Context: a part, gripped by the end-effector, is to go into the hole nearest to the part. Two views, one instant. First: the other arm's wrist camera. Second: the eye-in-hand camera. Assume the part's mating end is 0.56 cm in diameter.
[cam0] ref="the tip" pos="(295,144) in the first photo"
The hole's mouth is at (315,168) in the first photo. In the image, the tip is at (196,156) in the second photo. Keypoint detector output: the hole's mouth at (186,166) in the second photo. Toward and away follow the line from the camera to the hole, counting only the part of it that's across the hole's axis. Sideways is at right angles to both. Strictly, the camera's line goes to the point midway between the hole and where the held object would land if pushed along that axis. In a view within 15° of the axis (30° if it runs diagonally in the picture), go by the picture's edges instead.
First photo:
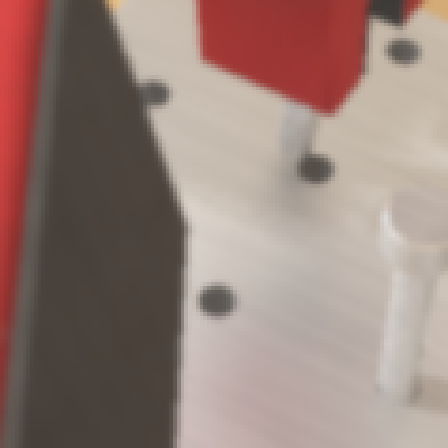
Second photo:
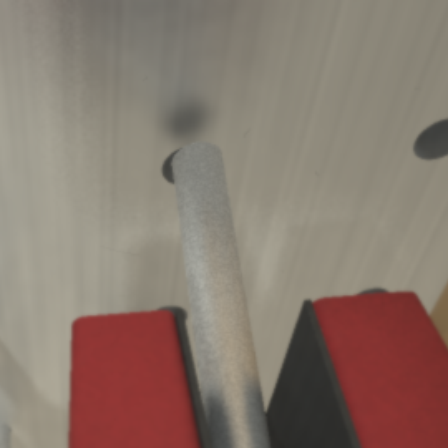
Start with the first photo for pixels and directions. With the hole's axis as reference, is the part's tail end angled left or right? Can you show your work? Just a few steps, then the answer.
Tip at (295,144)
10 mm back along its center line: (304,105)
If it were straight, that would be at (299,100)
The difference has a component of 6.0 px right
At about 6.78 px/mm, that's 6.0 / 6.78 = 0.9 mm
Its tail end leans asin(0.9 / 10) = 5° that way, so its tip points left
Final answer: Right

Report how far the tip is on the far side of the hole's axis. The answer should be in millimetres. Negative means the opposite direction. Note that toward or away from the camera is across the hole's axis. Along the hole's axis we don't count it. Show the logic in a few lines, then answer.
The first photo: tip at (295,144), hole at (315,168)
The second photo: tip at (196,156), hole at (186,166)
Let g be the gap along the axis, d the offset away from the first photo's camera, and s the offset to the right in the first photo
s ≈ -3.4 mm
In the first photo it looks 3.3 mm out along the axis: 0.65 g + 0.76 d + 0.01 s = 3.3
In the second photo it looks 1.3 mm across the axis (right is positive): 0.99 d + 0.17 s = 1.3
Solving: g = 2.9 mm, d = 1.9 mm
Final answer: 1.9

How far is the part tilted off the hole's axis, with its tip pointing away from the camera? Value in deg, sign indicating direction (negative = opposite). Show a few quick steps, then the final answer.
If it were straight, the part would be seen about 41° from end-on
It's seen about 37° from end-on
Its tail end leans 41 - 37 = 4° toward the camera, so its tip points away from the camera
Final answer: 4
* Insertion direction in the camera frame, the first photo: [-0.08, 0.68, 0.73]
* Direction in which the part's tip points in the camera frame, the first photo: [-0.16, 0.61, 0.78]
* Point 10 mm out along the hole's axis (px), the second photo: (200,224)
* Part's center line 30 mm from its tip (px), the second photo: (230,388)
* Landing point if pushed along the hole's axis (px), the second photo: (192,139)
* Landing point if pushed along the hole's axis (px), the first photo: (294,157)
